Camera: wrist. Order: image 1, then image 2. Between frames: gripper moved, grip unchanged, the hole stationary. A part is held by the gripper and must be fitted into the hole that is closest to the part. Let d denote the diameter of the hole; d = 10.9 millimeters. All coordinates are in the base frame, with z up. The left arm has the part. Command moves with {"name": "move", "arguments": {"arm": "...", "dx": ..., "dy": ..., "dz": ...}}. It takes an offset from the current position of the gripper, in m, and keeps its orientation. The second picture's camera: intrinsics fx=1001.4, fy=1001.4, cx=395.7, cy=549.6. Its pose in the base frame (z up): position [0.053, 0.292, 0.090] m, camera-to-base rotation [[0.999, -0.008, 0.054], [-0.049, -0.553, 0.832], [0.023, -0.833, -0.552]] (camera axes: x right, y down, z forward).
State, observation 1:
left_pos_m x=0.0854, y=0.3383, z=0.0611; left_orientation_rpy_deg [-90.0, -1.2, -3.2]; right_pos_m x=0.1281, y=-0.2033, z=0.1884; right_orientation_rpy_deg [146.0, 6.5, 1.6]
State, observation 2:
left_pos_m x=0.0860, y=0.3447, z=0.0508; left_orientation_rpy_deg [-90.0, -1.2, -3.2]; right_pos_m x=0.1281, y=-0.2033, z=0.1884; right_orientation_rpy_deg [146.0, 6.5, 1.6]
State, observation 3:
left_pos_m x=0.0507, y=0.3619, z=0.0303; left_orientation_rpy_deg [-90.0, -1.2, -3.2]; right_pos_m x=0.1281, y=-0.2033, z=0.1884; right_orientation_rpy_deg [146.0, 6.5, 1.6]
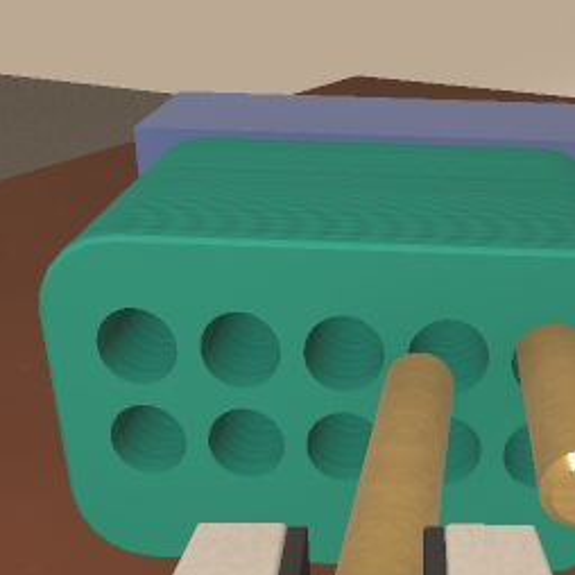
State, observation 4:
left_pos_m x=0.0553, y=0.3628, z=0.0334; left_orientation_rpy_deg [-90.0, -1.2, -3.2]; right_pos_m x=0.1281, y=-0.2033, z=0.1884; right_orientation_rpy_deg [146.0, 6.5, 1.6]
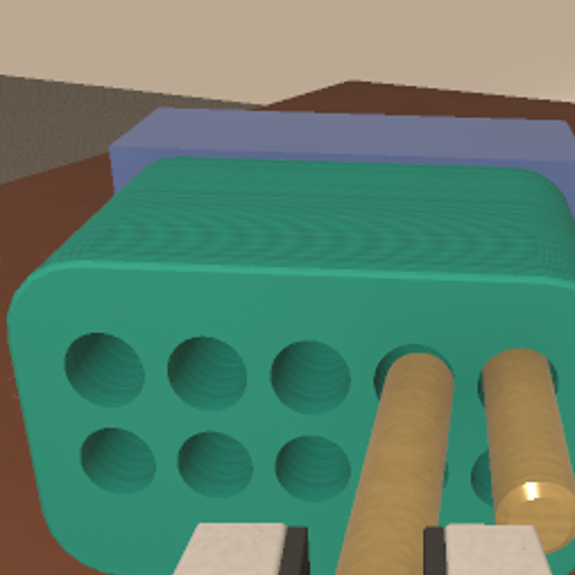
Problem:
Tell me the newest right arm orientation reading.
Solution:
[146.0, 6.5, 1.6]
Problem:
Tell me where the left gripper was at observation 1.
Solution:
x=0.0854, y=0.3383, z=0.0611
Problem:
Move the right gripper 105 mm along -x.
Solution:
{"name": "move", "arguments": {"arm": "right", "dx": -0.1050, "dy": 0.0000, "dz": 0.0000}}
